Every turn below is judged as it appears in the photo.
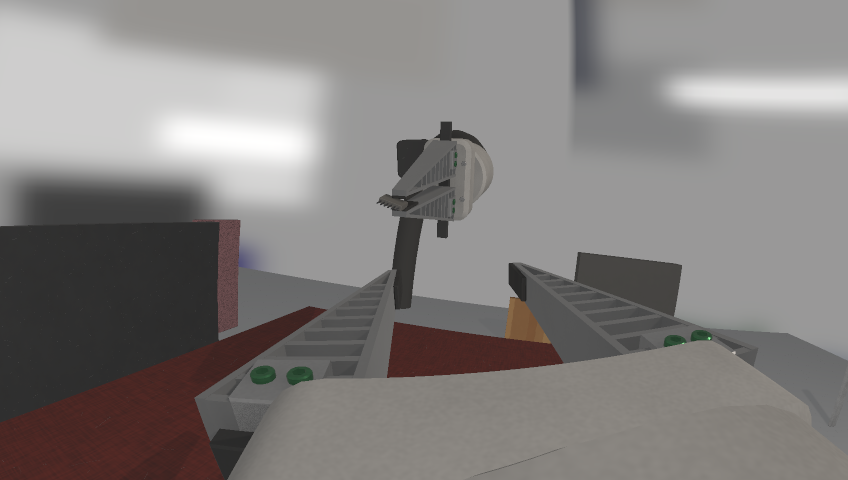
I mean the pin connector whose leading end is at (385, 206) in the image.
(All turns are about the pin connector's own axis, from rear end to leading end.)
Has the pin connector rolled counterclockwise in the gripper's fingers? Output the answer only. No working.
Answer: no
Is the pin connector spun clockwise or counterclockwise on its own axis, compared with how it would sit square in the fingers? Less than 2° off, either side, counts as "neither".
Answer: clockwise
